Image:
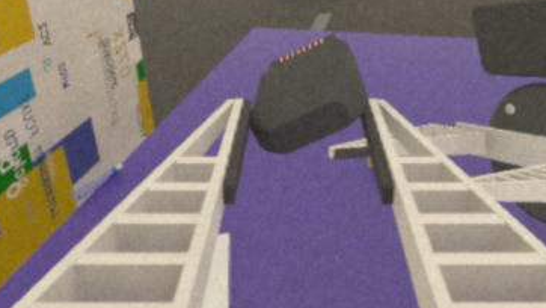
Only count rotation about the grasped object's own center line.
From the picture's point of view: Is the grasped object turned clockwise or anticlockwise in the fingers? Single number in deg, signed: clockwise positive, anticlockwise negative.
-27

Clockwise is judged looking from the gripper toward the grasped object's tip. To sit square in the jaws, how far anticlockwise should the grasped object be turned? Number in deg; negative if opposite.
-27
